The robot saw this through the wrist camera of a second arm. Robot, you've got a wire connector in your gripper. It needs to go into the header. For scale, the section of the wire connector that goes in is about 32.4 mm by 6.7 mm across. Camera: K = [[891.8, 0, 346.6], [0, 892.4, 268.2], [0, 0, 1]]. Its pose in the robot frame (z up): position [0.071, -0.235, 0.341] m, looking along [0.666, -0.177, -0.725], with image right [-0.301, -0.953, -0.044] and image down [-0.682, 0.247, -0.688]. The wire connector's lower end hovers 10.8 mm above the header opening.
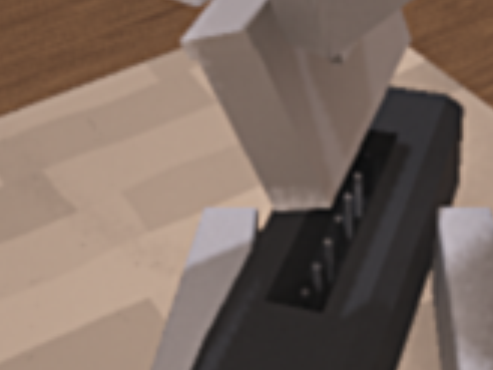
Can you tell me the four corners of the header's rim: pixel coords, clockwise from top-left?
[349, 125], [399, 133], [322, 313], [264, 300]
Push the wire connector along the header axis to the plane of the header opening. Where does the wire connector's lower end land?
[353, 188]
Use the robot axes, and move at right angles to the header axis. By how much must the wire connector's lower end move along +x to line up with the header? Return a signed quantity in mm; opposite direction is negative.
-3.0
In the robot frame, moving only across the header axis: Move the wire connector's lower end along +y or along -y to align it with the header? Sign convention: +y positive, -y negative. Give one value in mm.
3.0
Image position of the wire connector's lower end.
[349, 119]
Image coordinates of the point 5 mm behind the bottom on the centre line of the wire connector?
[334, 83]
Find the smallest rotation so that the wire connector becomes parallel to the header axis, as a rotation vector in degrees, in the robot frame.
[15, -11, 0]
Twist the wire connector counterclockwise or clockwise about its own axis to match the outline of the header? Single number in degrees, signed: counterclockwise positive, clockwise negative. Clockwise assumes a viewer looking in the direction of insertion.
1
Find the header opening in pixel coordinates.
[337, 209]
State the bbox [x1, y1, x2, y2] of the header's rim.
[264, 125, 399, 313]
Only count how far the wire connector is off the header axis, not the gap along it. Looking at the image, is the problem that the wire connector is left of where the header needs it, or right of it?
It's right of it.
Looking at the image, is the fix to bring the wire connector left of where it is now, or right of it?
The fix is to bring it left.
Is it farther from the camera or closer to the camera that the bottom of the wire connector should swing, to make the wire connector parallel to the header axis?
farther
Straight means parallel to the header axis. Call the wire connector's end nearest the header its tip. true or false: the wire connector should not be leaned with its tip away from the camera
false
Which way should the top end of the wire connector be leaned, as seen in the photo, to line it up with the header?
Right
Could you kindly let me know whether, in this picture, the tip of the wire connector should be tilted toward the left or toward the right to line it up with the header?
The tip should be tilted toward the left.
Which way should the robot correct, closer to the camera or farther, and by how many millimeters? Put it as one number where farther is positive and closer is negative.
-3.7 mm
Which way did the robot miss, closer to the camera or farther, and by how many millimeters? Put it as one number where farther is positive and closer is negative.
+3.7 mm
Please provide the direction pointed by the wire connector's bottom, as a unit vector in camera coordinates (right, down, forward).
[0.34, 0.71, 0.61]
